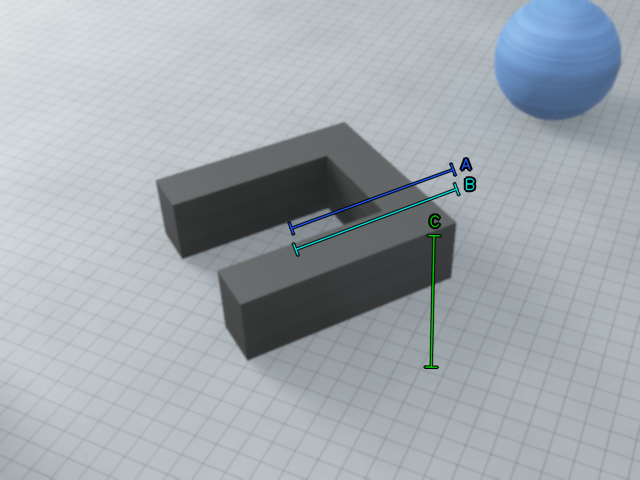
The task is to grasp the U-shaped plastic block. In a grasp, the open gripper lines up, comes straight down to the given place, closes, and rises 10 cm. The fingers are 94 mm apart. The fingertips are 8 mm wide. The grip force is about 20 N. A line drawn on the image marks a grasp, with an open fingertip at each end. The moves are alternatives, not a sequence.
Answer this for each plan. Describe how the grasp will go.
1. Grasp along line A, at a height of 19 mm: It's held firmly, and lifts cleanly.
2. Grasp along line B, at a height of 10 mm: It's held firmly, and lifts cleanly.
